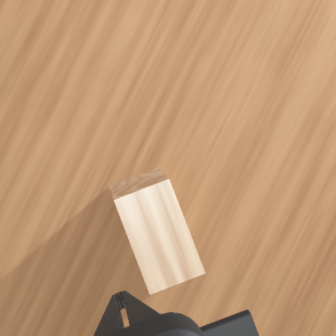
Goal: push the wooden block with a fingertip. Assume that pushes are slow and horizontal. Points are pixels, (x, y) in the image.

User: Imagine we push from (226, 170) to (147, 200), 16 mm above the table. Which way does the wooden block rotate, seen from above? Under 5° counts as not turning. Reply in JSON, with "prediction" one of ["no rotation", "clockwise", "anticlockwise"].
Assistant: {"prediction": "anticlockwise"}
